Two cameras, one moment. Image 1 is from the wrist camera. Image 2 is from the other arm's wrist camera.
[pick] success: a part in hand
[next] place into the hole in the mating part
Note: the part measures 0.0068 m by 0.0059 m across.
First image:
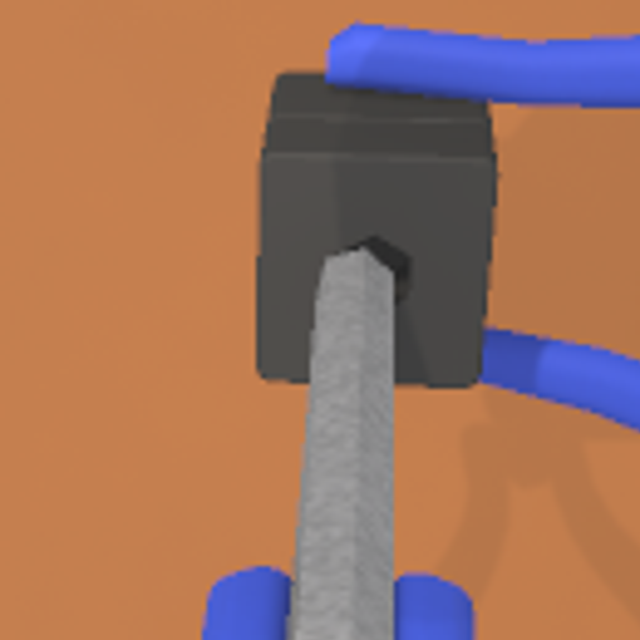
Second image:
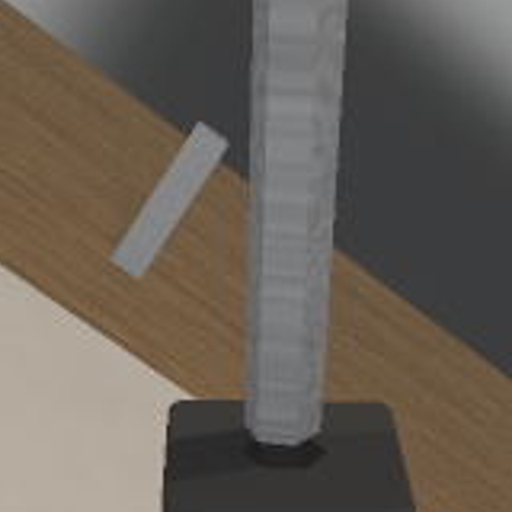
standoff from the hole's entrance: 1.1 mm
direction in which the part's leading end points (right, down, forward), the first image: [0.07, -0.56, 0.82]
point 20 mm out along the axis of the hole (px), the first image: [370, 376]

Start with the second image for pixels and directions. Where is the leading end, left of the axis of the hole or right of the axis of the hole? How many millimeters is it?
left, 0.3 mm
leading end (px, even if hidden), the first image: [354, 282]

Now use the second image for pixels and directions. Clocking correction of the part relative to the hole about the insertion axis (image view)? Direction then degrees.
CCW 12 deg

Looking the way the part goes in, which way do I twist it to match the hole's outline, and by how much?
Counterclockwise, 12°
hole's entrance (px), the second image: [284, 450]
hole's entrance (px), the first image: [372, 276]

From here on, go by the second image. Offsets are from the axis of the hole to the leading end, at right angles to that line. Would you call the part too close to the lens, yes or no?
No
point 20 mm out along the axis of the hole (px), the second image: [294, 226]
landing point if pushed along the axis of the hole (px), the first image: [355, 277]
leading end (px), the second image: [282, 431]
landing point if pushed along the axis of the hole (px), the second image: [281, 442]

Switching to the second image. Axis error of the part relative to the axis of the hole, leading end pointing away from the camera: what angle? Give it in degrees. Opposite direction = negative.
0
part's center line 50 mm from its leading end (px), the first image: [341, 589]

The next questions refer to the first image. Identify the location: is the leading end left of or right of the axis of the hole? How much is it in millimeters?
left, 1.5 mm

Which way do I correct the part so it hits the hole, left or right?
right
